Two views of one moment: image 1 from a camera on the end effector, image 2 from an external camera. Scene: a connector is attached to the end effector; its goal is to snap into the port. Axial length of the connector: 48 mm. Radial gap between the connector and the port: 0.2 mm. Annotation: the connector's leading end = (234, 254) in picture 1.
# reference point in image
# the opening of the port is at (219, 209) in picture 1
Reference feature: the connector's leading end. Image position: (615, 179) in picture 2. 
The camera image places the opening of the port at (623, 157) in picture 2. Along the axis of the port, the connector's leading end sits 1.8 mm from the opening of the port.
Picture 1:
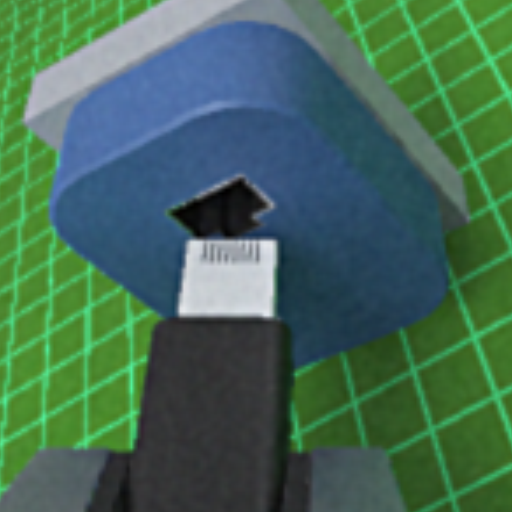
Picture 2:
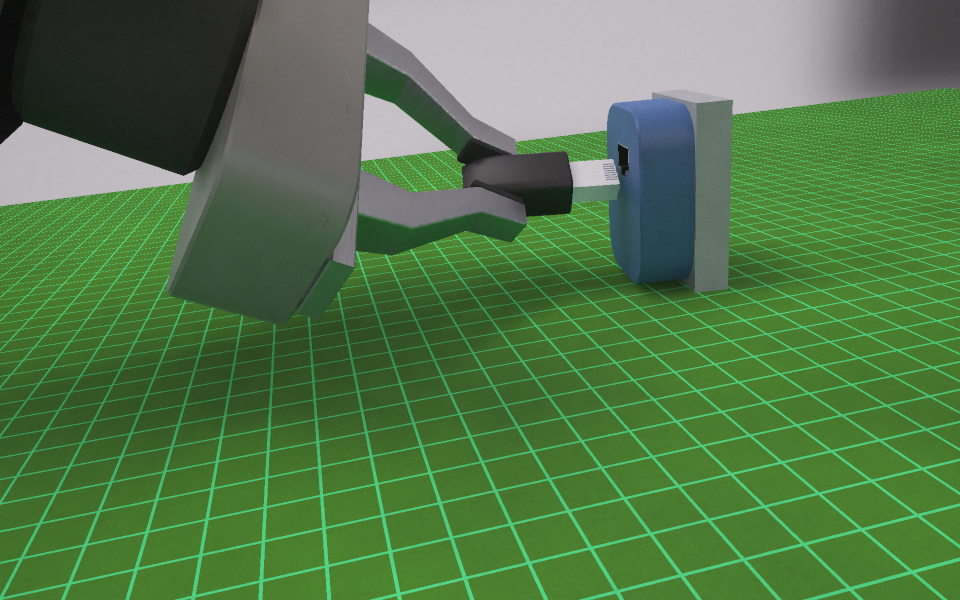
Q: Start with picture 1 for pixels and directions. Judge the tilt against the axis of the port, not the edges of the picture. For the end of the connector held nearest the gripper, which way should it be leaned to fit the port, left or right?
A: right

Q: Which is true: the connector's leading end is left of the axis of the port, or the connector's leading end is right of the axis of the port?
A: right

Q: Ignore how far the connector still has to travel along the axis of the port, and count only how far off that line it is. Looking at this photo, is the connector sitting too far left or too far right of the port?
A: It's sitting too far right.

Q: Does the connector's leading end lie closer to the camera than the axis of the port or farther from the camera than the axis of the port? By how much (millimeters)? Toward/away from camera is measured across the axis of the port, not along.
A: 7 mm farther

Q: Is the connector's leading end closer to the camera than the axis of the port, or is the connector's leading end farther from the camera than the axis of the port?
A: farther

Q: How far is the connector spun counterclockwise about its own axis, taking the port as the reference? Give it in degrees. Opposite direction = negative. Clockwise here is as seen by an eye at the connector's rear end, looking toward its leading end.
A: -32

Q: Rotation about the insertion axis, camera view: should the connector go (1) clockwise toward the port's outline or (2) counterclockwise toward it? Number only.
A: 2

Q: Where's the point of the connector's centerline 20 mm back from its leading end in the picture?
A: (221, 382)

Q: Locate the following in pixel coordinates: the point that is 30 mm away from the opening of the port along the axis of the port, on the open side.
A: (208, 411)

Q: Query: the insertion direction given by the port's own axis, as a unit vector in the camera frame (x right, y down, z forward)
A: [-0.05, -0.69, 0.72]

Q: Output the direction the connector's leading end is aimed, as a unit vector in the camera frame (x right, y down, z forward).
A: [0.00, -0.69, 0.72]

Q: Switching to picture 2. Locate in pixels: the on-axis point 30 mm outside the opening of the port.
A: (527, 167)

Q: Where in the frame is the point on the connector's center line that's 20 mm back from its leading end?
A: (552, 183)

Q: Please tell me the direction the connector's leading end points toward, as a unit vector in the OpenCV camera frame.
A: [1.00, -0.07, 0.01]

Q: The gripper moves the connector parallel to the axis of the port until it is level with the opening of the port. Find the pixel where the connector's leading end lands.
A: (621, 178)

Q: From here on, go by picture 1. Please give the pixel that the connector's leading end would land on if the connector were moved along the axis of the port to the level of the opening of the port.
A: (234, 244)

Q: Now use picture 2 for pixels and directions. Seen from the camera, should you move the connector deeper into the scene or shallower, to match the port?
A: Shallower

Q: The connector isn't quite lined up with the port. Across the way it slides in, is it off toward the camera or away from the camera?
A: away
